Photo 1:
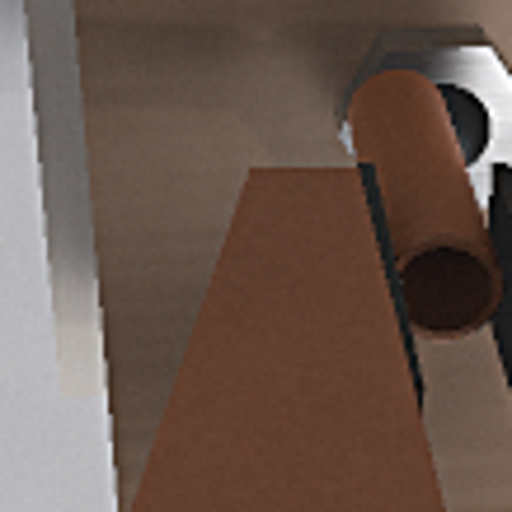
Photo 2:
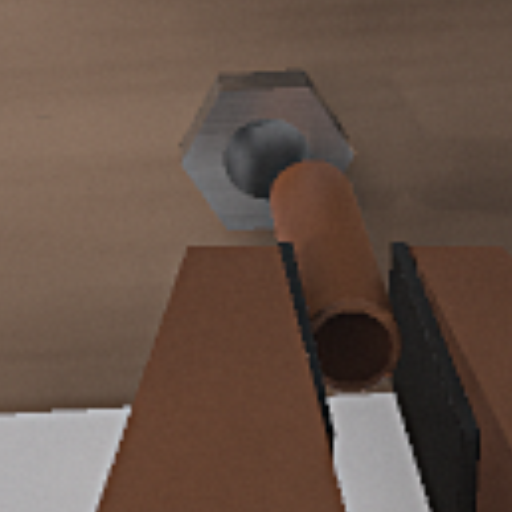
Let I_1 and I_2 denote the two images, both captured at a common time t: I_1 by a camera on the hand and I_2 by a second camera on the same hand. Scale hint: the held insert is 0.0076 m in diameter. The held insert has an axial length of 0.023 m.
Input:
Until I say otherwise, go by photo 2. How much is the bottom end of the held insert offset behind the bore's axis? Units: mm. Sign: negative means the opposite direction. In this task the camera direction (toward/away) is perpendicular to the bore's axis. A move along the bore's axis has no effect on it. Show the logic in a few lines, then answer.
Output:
Photo 2: leading end at [311, 198], bore at [267, 159]
Photo 1: leading end at [396, 114], bore at [440, 130]
Let g be the gap along the axis, d the offset away from photo 2's camera, and s the offset to the right in photo 2
s ≈ 3.1 mm
In photo 2 it looks 4.2 mm out along the axis: 0.45 g + 0.89 d - 0.03 s = 4.2
In photo 1 it looks -2.0 mm out along the axis: 0.5 g - 0.87 d - 0.07 s = -2.0
Solving: g = 2.6 mm, d = 3.5 mm
=> 3.5

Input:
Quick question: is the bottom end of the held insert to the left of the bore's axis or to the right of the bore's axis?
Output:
right
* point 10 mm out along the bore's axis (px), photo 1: [461, 197]
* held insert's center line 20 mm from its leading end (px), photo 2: [345, 326]
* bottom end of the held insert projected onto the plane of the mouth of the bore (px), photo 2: [308, 185]
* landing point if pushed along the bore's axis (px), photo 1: [392, 99]
